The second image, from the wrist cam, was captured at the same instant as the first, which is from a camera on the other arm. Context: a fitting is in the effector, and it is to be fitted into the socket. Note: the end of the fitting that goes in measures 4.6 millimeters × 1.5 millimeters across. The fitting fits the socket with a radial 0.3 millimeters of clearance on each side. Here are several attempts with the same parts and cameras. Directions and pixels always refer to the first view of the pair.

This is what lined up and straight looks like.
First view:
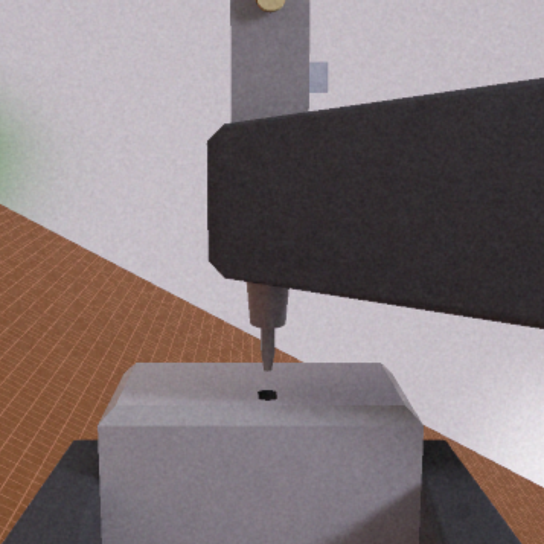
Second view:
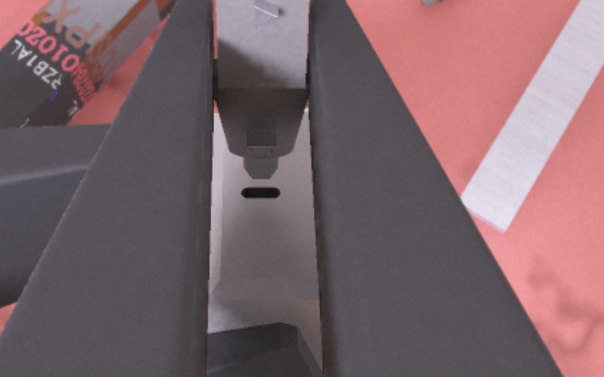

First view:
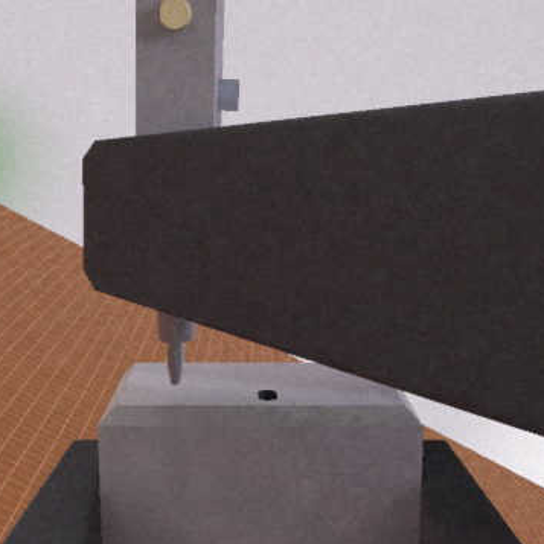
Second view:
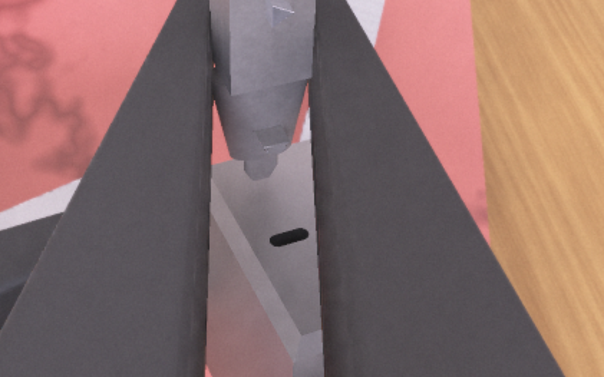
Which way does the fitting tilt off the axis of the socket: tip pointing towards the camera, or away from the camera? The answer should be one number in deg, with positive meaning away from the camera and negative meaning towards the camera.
2
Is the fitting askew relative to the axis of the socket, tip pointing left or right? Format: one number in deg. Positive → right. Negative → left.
-2
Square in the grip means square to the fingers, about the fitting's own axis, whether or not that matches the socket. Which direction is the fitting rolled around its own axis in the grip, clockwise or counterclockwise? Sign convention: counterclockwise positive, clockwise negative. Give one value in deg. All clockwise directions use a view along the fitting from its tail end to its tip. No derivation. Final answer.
19
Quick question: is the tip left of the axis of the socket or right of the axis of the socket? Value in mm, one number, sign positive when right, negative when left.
-10.2
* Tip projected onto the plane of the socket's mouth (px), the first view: (176, 394)
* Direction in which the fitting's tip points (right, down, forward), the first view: [-0.03, 0.95, 0.30]

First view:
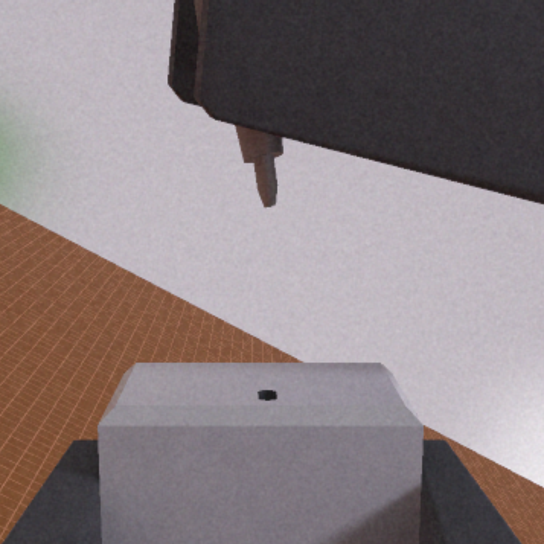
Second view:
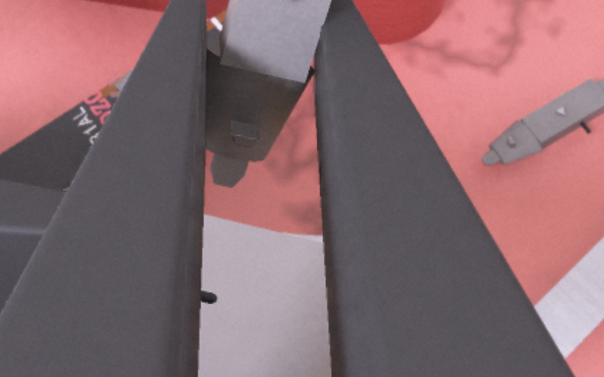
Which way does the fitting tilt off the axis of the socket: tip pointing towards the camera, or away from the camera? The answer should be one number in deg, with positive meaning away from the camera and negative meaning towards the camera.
-7
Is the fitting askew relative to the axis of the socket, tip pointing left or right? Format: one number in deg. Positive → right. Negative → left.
8
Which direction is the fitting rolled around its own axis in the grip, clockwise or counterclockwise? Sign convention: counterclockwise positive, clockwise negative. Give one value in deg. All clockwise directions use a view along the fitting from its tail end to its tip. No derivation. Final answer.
2
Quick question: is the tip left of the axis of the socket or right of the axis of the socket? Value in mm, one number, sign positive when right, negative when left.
0.2
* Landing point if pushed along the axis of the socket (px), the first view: (269, 392)
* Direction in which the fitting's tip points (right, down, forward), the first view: [0.15, 0.98, 0.15]
